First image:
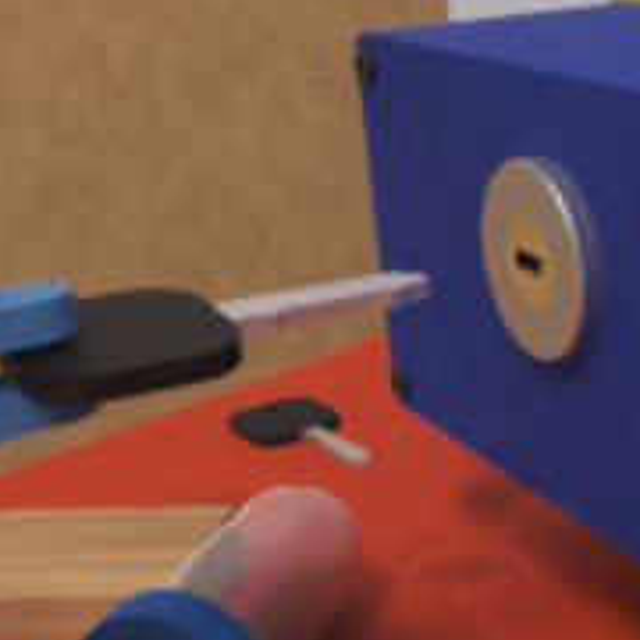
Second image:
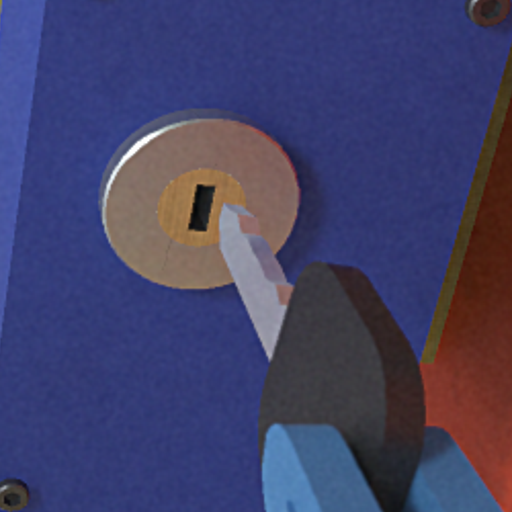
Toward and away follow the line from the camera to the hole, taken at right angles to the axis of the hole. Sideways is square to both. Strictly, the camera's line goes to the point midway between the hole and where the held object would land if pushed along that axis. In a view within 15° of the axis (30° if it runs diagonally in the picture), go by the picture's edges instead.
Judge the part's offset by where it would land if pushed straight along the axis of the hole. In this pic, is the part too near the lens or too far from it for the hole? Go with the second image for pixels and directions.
Too near
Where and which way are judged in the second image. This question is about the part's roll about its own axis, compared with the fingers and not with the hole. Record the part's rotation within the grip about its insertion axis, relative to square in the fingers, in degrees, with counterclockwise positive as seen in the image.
-9°
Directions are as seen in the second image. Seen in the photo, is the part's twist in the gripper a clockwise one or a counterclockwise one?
It's a clockwise twist.
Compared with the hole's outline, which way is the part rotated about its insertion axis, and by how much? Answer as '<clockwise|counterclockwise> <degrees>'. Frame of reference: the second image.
clockwise 4
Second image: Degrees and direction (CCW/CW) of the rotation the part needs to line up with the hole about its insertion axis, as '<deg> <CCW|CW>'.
4 CCW
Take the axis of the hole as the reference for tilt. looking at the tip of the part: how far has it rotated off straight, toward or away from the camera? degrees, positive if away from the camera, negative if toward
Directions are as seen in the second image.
+3°
